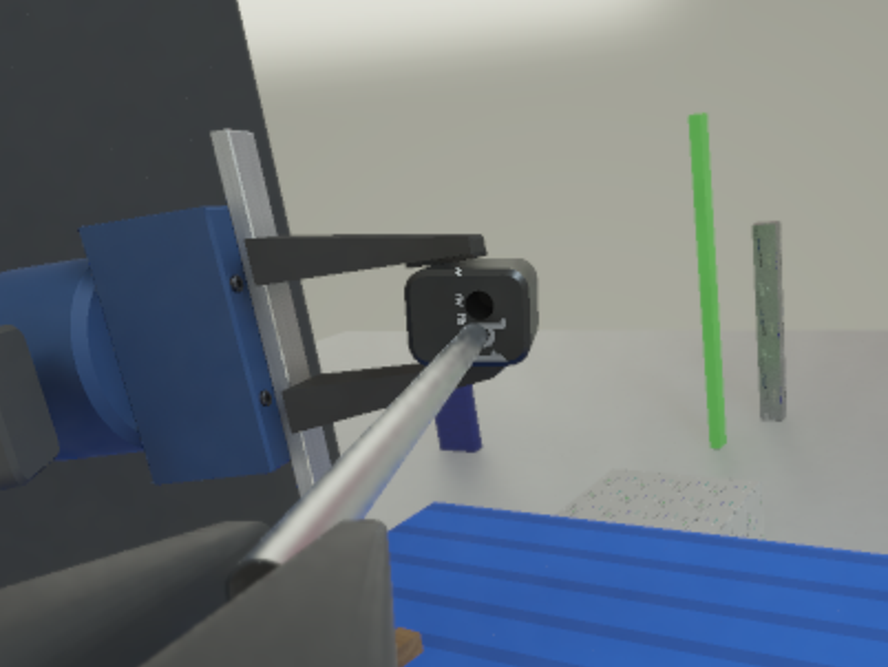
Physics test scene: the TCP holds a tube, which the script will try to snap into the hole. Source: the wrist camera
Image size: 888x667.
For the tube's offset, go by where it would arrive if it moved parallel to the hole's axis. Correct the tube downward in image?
No

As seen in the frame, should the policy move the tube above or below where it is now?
Above
